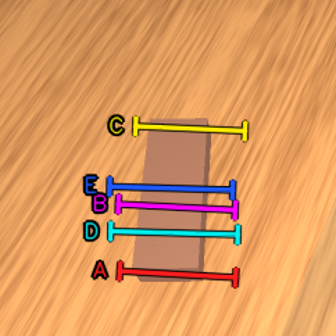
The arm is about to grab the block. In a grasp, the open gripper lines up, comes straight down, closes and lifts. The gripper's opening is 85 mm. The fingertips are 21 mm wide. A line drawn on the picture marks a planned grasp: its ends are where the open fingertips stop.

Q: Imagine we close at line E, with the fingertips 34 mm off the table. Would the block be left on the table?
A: Yes
